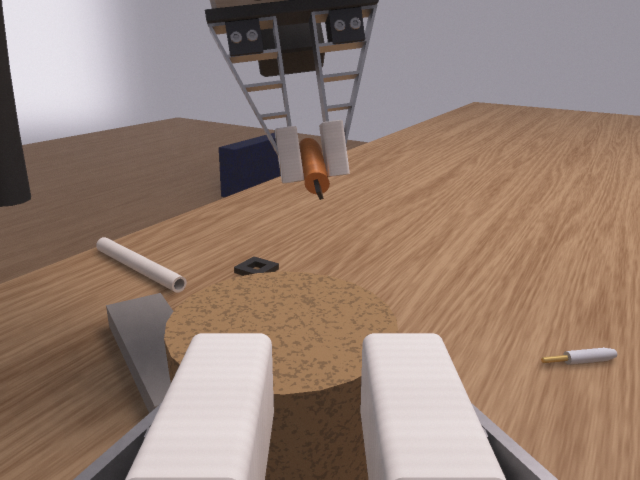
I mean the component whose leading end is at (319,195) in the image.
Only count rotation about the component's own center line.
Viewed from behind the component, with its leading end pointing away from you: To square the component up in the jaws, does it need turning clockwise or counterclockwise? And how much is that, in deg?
15° counterclockwise
